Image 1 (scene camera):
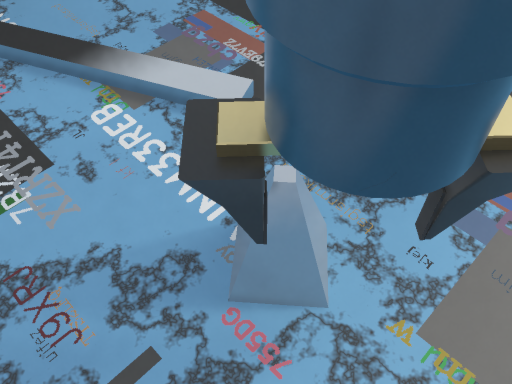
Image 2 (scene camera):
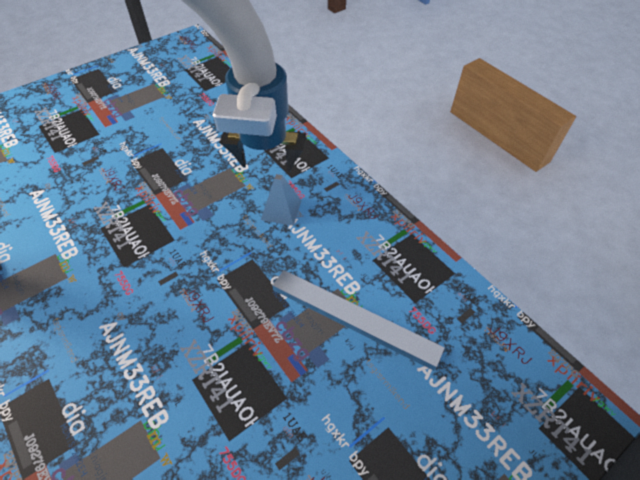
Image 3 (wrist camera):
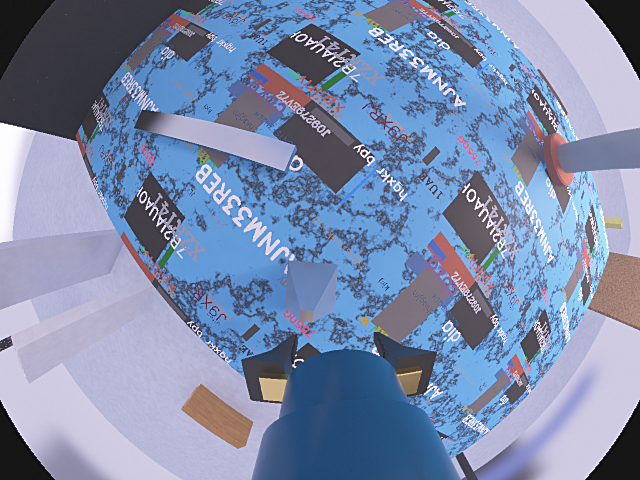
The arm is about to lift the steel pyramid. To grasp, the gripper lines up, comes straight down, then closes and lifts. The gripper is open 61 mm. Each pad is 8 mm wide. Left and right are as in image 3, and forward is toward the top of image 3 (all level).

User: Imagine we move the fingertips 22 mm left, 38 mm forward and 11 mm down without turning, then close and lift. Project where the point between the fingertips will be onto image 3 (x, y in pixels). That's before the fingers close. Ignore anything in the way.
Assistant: (308, 288)

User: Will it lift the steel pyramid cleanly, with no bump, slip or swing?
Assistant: No.

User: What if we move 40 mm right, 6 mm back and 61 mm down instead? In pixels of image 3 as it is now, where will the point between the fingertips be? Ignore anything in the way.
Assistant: (369, 312)

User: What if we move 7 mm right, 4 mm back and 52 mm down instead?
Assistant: (339, 316)

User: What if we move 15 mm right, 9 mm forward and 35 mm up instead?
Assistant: (362, 352)

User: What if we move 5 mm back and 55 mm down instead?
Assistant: (332, 315)
